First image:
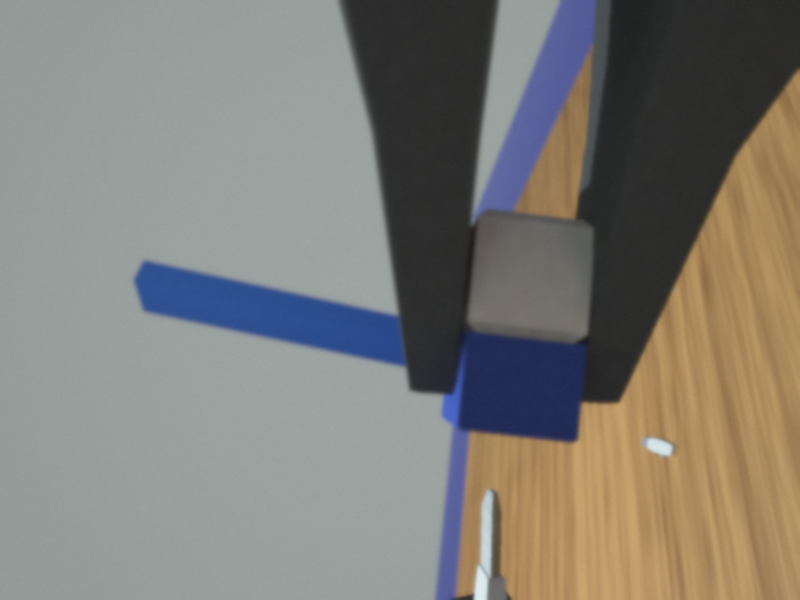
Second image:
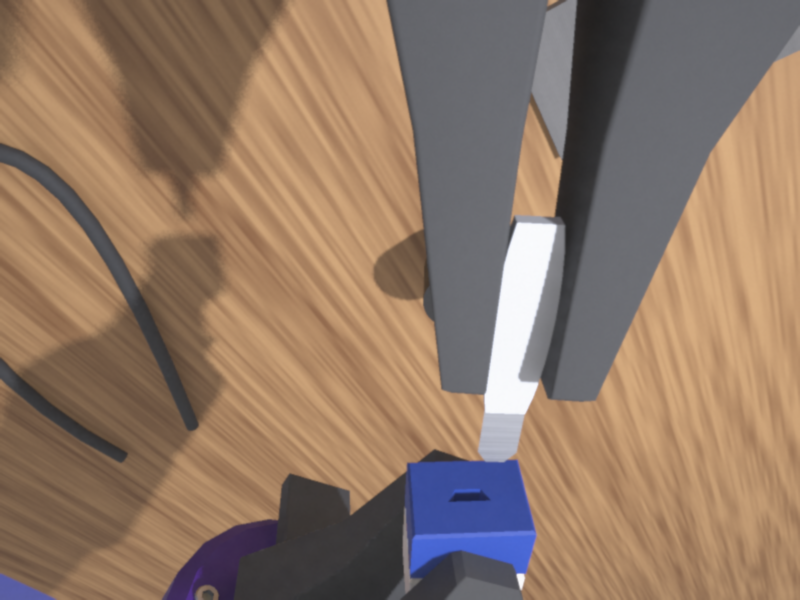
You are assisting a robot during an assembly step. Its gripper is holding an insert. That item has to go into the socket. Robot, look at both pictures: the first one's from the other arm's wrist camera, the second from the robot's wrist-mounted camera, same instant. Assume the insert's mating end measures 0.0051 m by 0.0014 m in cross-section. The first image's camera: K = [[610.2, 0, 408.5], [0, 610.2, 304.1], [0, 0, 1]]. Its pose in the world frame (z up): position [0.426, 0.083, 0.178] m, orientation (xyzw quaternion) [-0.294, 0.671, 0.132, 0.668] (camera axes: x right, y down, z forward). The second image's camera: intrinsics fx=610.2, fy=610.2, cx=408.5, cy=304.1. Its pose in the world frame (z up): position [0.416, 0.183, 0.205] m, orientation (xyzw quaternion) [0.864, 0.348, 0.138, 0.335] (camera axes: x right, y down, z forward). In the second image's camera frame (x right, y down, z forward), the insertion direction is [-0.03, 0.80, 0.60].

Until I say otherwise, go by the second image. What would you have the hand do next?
Tilt the insert's tail end 5 degrees nearer to the camera, pivoting on its tip. Roll it 3 degrees anticlockwise, as seen from its tail end. Move the insert 2.6 mm to the left and 1.0 mm nearer to the camera. Then push it straight in.
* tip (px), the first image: [493, 490]
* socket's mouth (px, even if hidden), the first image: [501, 430]
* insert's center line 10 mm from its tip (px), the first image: [491, 577]
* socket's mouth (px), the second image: [468, 495]
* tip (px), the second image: [494, 459]
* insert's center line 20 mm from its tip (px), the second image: [516, 339]
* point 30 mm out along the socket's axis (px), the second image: [493, 332]
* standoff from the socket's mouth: 7.4 mm
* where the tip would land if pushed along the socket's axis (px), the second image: [488, 493]
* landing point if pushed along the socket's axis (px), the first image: [499, 428]
